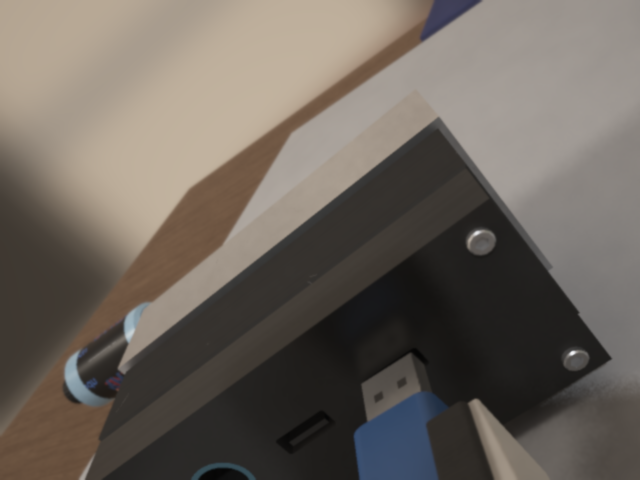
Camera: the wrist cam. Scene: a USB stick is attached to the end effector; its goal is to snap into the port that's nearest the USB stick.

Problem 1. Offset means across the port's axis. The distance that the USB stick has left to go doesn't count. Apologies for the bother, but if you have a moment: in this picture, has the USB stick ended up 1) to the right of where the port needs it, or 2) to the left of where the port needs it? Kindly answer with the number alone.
2

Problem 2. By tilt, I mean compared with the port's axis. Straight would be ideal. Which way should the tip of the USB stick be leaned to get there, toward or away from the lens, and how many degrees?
Away from the lens, 7°

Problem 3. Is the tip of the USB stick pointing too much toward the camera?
Yes

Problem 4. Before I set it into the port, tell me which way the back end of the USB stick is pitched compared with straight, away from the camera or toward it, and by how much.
Away from the camera by 7°
